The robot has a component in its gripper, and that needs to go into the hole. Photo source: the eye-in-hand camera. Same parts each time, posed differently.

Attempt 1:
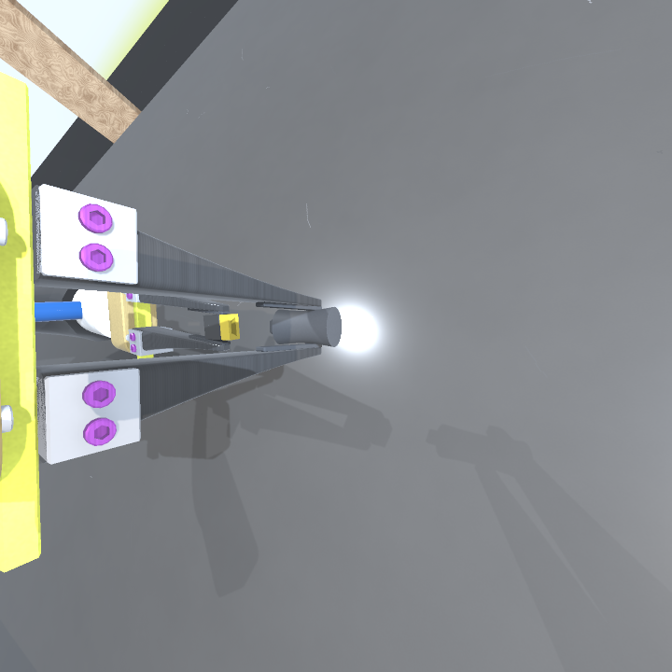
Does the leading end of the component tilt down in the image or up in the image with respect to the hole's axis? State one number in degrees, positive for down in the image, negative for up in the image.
0
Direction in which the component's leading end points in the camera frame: [-0.80, -0.02, 0.60]

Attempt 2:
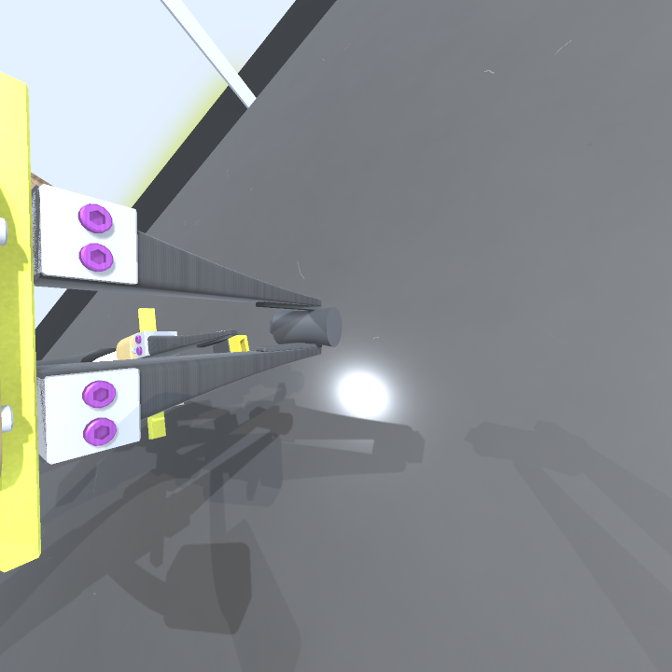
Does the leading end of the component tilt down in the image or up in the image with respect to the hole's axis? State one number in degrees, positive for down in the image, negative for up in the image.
-16
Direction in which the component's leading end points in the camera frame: [-0.80, -0.02, 0.60]

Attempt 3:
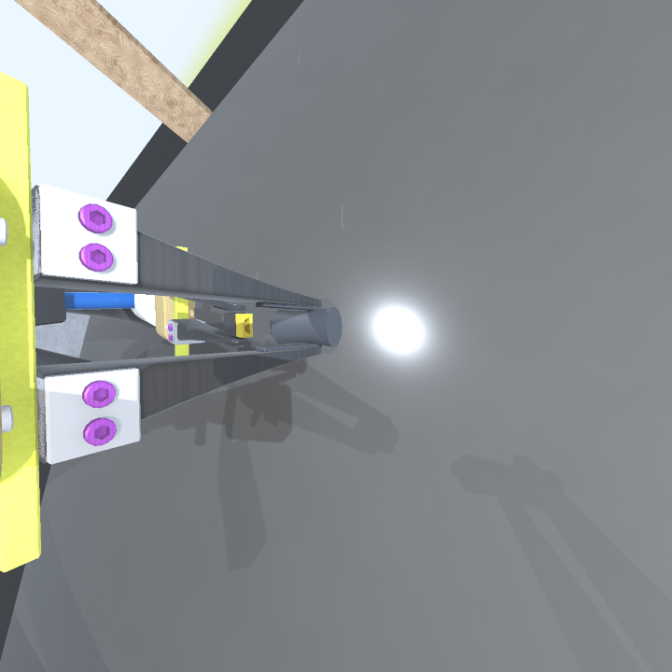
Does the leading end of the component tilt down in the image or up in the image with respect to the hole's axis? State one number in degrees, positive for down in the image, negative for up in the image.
4
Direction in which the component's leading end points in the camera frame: [-0.80, -0.02, 0.60]

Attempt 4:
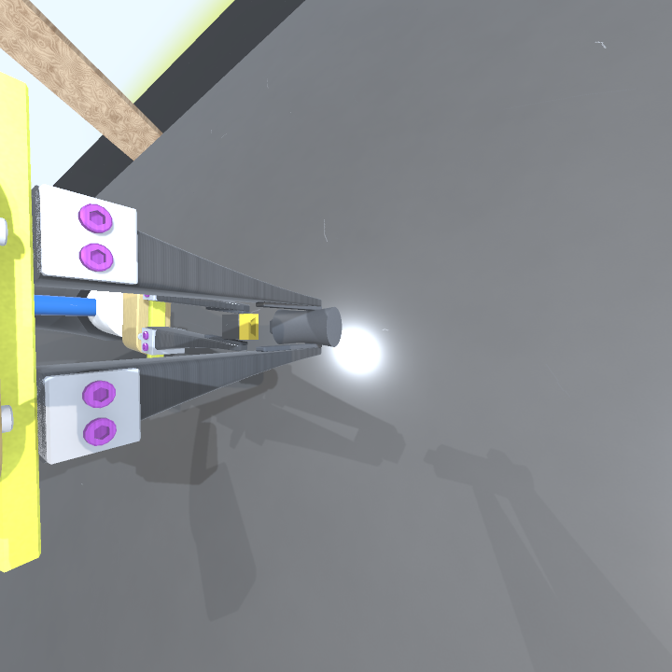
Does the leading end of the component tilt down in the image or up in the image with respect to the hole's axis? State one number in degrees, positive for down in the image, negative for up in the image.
0
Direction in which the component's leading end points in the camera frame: [-0.80, -0.02, 0.60]
